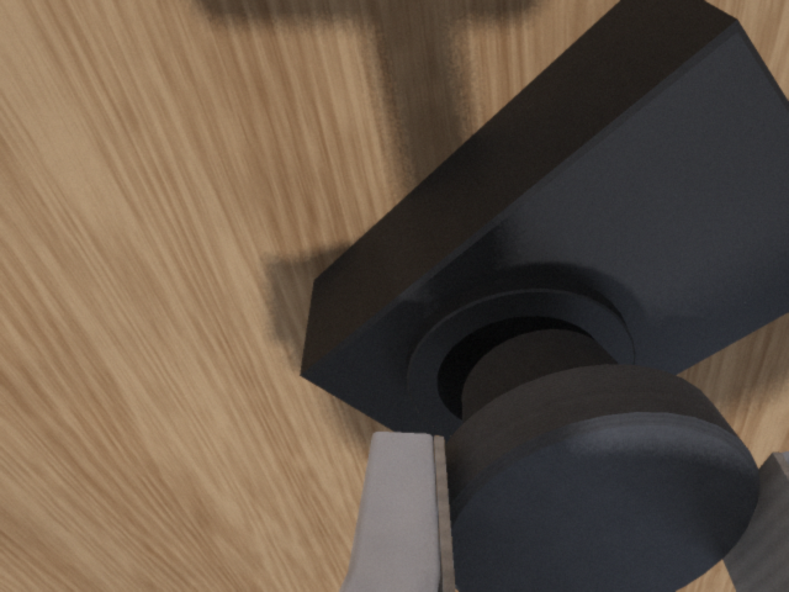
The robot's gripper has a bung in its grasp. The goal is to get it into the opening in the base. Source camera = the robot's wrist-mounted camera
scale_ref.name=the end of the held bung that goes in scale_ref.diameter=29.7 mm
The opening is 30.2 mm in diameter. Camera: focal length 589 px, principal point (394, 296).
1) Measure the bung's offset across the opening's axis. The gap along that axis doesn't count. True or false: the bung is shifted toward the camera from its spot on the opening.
True

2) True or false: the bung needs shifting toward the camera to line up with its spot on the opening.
False

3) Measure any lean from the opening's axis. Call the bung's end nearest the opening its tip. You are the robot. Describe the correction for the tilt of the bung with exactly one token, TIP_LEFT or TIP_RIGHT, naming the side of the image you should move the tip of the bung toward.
TIP_RIGHT

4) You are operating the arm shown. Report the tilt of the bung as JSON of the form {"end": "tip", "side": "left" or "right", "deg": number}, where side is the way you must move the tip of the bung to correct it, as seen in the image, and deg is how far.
{"end": "tip", "side": "right", "deg": 6}

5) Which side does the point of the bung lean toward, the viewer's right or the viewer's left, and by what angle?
The viewer's left, 6°

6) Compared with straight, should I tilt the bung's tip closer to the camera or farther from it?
Closer to the camera.

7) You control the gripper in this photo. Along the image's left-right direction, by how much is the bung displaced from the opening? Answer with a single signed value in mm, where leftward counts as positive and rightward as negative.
-2.4 mm

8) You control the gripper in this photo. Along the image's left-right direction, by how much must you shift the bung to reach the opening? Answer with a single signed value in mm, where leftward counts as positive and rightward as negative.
+2.4 mm

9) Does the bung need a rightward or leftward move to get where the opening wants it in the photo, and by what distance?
Leftward, 2.4 mm
